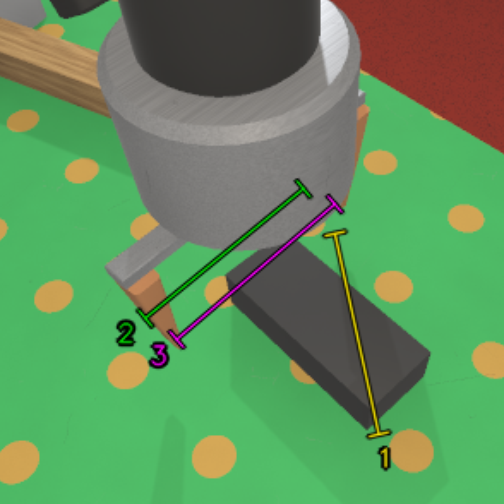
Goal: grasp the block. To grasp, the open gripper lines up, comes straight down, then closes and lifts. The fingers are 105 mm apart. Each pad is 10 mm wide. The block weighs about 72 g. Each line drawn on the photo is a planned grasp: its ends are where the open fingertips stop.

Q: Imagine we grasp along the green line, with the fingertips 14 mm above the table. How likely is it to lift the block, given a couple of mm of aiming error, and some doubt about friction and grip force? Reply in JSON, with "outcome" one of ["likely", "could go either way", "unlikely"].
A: {"outcome": "unlikely"}
